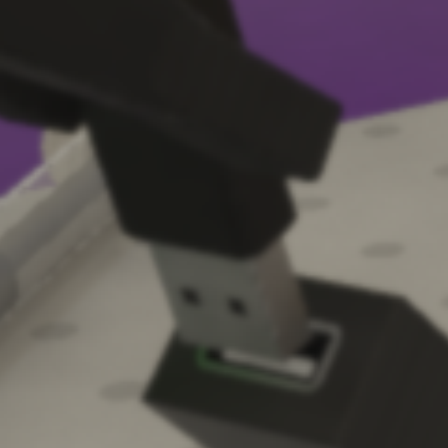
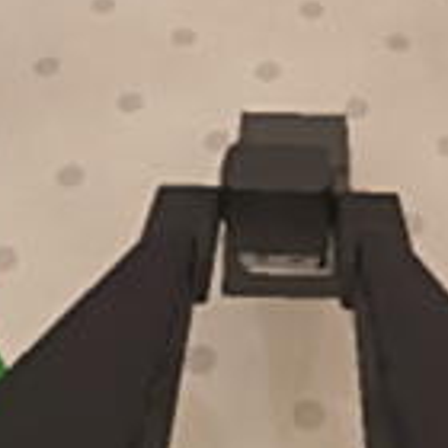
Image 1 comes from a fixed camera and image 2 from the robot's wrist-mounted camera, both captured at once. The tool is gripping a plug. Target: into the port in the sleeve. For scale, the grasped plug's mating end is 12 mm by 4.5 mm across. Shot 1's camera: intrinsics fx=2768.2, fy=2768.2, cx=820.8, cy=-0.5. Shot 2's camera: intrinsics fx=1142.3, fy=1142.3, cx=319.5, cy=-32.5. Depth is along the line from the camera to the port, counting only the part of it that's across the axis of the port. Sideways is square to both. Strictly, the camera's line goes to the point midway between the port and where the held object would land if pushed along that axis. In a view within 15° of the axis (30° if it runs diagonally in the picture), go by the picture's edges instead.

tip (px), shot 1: [247, 338]
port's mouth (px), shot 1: [268, 346]
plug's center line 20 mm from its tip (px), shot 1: [185, 150]
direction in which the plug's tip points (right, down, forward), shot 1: [0.16, 0.86, 0.49]
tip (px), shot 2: [280, 255]
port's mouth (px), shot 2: [290, 254]
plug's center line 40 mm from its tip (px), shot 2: [276, 168]
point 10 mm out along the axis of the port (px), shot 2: [289, 268]
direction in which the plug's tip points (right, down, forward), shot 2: [-0.02, 0.51, 0.86]
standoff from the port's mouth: 1.2 mm
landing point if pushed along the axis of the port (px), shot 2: [280, 254]
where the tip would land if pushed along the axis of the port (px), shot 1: [254, 344]
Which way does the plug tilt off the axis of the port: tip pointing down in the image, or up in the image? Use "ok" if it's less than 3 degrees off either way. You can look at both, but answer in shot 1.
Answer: down
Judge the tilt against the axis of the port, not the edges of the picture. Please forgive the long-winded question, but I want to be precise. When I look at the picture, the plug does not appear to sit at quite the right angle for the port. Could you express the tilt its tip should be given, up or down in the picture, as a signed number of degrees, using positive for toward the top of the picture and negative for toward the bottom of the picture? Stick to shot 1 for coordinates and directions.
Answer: +26°
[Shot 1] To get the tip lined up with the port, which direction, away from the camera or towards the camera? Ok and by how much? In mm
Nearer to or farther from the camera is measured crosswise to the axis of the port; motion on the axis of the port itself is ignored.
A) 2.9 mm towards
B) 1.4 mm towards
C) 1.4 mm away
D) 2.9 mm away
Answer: B
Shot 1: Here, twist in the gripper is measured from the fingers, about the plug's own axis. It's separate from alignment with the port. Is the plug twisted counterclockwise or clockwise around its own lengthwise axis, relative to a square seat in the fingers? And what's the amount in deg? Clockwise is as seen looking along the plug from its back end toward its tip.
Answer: clockwise, 1 degree
